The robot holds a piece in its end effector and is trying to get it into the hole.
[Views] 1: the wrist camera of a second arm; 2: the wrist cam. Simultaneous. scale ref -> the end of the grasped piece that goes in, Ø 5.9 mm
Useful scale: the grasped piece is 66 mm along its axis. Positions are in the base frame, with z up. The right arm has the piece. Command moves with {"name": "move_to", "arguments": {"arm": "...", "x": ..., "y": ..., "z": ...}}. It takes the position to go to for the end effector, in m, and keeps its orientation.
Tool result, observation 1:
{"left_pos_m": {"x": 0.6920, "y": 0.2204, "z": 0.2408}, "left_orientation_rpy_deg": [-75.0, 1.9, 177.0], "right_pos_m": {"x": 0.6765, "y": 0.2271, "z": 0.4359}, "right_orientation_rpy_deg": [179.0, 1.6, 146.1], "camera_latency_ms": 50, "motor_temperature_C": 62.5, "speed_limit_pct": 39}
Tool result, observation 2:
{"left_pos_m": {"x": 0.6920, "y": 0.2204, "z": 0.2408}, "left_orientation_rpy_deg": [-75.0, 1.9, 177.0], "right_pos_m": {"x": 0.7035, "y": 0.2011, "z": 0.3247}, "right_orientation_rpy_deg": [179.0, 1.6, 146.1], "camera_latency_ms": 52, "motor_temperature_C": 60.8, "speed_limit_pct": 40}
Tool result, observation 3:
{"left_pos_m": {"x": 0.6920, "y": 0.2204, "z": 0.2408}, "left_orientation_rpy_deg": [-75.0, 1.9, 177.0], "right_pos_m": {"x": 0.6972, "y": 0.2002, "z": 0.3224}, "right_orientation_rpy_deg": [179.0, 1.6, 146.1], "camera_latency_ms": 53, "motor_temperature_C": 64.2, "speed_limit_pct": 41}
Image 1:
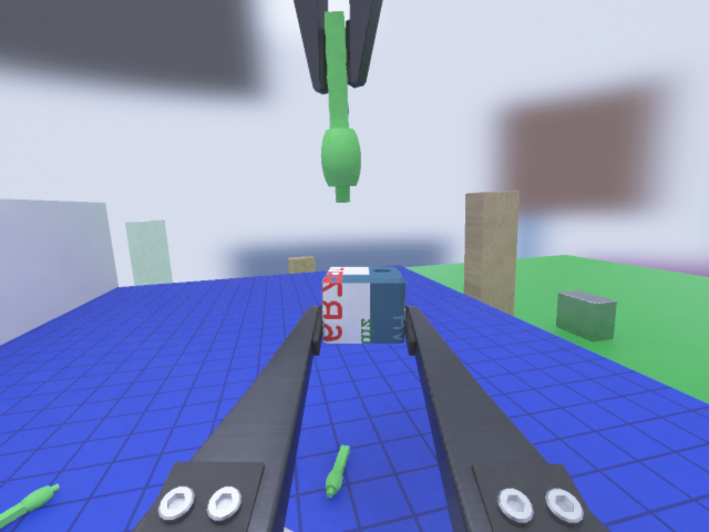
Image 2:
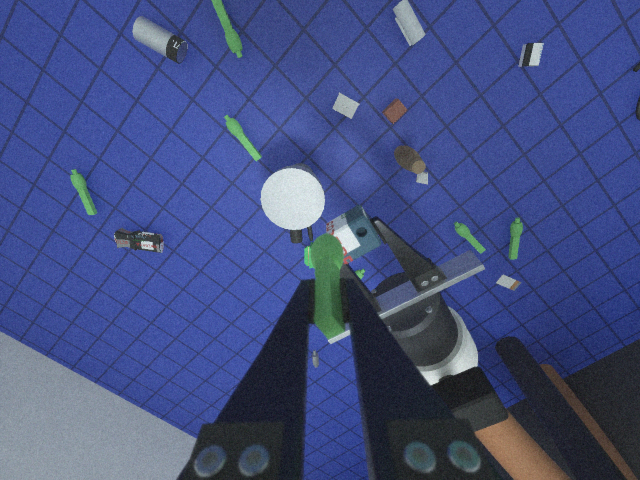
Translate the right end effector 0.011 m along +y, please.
{"name": "move_to", "arguments": {"arm": "right", "x": 0.6972, "y": 0.2112, "z": 0.3224}}
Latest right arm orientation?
[179.0, 1.6, 146.1]
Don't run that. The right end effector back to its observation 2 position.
{"name": "move_to", "arguments": {"arm": "right", "x": 0.7035, "y": 0.2011, "z": 0.3247}}
